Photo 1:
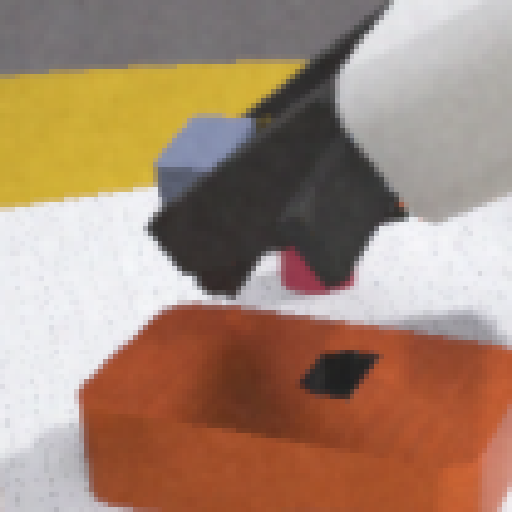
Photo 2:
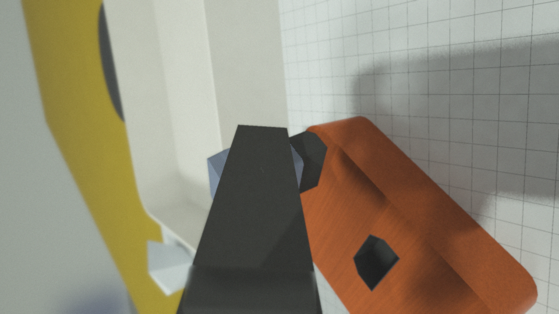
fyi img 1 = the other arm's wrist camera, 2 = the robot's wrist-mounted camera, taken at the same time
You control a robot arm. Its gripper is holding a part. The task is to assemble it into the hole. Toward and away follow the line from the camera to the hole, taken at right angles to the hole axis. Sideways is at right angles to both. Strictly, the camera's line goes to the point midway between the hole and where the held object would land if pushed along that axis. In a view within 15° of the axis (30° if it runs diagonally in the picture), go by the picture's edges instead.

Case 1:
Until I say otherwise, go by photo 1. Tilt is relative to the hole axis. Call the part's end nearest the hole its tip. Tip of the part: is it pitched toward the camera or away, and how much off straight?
Away, 12°

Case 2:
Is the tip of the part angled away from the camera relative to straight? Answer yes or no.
yes

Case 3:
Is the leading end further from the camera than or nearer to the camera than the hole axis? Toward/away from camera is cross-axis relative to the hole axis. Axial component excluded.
Further

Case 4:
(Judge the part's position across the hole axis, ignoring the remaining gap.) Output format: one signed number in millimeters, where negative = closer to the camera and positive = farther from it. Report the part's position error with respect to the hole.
35.6

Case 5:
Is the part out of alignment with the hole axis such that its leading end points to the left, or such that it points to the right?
Right

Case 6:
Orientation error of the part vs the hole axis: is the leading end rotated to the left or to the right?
Right

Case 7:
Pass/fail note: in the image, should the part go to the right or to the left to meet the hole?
To the right

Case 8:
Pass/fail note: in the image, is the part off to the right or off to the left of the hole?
Off to the left
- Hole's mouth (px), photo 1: [338, 372]
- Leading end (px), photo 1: [230, 270]
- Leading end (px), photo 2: [313, 155]
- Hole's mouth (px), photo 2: [372, 260]
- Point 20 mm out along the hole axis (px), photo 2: [333, 281]
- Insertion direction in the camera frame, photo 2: [0.81, -0.20, 0.55]
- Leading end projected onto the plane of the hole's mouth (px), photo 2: [335, 150]
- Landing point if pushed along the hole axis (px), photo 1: [232, 310]

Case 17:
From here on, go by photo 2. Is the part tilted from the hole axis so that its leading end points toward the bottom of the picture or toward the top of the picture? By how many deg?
Up, 5 deg

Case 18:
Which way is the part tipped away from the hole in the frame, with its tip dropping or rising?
rising

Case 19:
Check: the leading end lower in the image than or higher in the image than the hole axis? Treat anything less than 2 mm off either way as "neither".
Higher

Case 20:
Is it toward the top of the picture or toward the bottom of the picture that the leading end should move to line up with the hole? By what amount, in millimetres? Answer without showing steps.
Down, 43.0 mm
